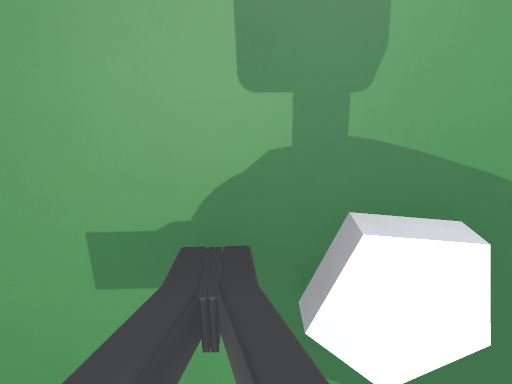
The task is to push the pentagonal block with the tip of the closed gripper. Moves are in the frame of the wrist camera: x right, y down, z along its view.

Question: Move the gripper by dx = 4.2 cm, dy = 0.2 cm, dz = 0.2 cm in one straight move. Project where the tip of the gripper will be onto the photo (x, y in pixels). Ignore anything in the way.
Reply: (359, 275)

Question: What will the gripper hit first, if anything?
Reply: The pentagonal block
